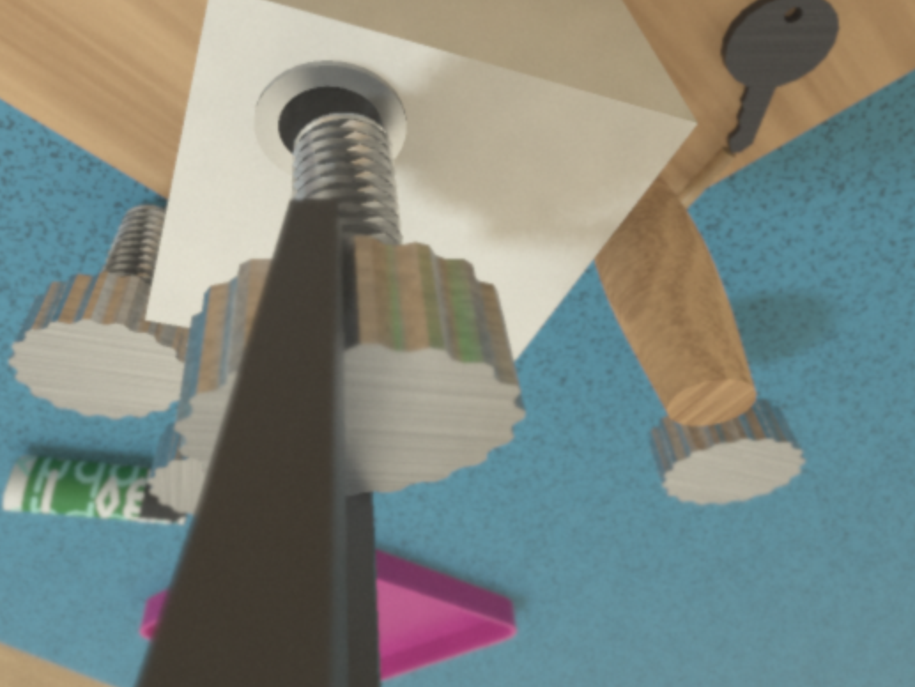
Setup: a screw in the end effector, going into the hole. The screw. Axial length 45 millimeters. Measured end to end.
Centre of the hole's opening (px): x=330, y=129
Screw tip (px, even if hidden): x=342, y=147
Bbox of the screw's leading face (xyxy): [296, 113, 387, 177]
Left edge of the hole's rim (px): x=277, y=126
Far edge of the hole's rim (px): x=328, y=168
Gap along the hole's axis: 2 mm

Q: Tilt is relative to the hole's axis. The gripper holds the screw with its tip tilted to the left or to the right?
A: The tip is tilted to the left.

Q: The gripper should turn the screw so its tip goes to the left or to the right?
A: So the tip goes to the right.

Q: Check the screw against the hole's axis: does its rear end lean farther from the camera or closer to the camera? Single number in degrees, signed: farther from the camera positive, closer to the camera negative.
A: 5

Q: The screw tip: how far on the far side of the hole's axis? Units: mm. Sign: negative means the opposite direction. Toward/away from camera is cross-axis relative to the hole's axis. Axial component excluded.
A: 2
